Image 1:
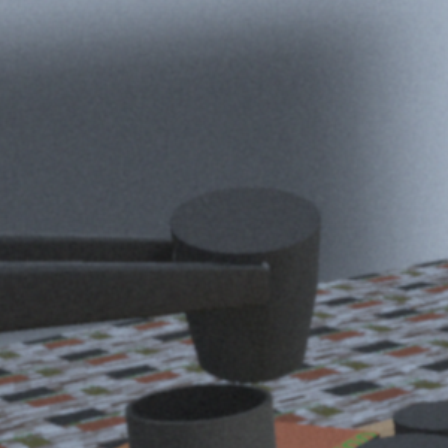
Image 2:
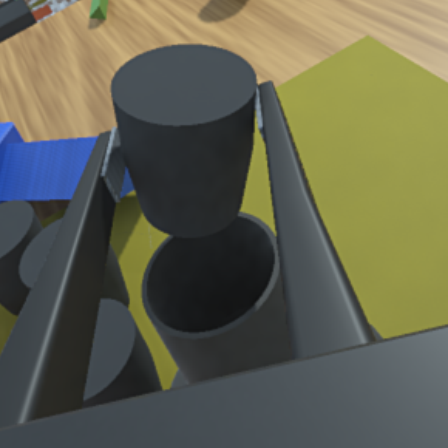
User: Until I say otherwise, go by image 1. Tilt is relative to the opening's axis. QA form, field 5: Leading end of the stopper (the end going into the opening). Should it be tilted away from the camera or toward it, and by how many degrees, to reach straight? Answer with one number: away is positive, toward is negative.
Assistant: -18°

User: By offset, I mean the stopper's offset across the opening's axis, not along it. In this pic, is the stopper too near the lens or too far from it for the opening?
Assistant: Too far

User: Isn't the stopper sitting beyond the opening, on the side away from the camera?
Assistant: Yes

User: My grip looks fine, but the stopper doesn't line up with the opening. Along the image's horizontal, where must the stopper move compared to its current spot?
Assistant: To the left of it.

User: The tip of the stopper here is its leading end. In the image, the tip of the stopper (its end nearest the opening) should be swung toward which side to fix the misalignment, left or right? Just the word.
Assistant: right

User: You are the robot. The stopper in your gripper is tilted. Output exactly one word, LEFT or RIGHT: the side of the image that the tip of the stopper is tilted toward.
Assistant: LEFT
